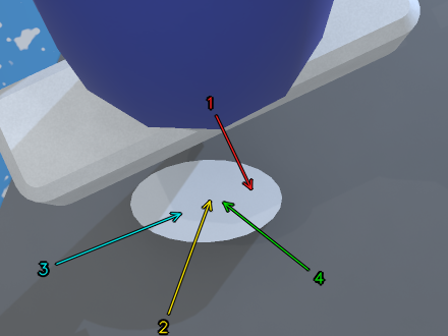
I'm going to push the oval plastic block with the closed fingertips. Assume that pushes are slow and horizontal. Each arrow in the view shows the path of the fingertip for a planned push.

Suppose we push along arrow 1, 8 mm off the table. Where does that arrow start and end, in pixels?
From [216, 115] to [251, 188]

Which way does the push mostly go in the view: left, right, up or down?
down

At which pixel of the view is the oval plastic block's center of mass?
[207, 202]

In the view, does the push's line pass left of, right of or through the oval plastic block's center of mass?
Right of it

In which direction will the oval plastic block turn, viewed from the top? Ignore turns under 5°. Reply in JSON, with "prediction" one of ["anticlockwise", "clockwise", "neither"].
{"prediction": "clockwise"}
